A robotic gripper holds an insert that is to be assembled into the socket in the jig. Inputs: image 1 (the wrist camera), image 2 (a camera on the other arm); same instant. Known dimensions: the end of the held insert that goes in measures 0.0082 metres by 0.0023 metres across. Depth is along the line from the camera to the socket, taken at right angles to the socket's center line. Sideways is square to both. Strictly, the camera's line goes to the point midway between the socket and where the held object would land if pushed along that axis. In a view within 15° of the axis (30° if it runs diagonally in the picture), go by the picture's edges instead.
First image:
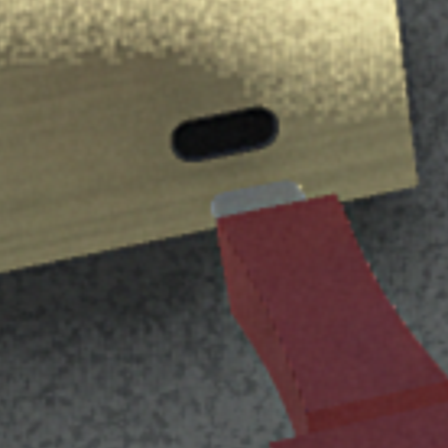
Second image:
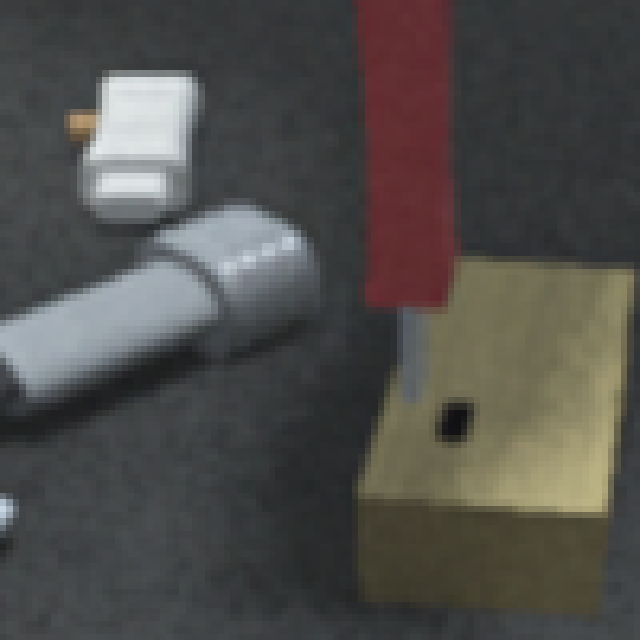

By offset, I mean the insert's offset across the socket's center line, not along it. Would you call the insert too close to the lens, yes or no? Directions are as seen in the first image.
No
